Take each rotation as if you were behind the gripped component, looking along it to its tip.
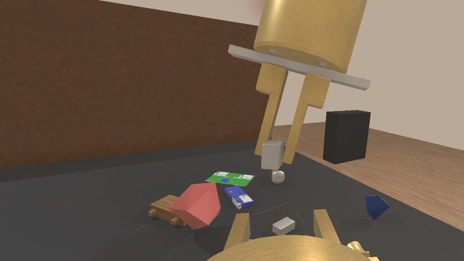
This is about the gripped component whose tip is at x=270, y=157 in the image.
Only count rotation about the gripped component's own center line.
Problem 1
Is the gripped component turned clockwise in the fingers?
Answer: Yes

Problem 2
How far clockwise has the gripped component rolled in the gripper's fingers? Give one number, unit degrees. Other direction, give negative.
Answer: 12

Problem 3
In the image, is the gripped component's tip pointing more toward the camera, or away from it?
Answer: Toward
